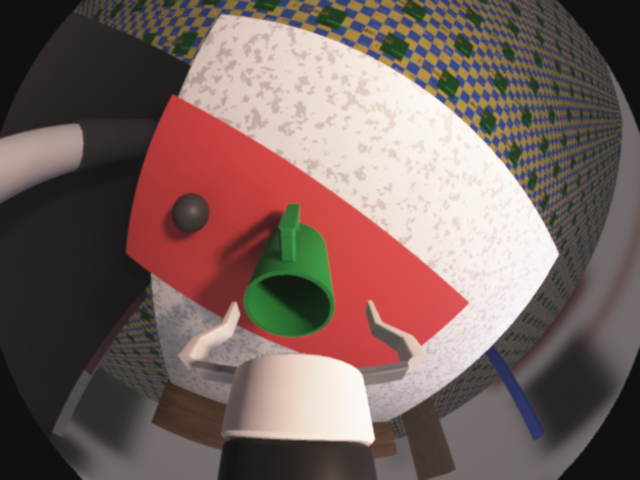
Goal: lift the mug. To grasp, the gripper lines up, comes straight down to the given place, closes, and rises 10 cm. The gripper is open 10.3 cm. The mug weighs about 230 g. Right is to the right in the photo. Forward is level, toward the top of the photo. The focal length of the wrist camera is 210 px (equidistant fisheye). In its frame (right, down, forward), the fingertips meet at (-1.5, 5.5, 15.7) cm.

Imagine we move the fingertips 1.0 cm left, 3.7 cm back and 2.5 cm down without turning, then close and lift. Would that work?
No

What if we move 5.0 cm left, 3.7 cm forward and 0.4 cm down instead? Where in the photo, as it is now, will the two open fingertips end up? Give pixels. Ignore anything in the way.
(175, 266) and (300, 268)

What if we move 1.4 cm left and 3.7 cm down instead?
(235, 281) and (343, 281)

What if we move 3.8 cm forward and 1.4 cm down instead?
(233, 260) and (368, 258)

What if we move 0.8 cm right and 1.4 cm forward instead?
(243, 296) and (377, 293)
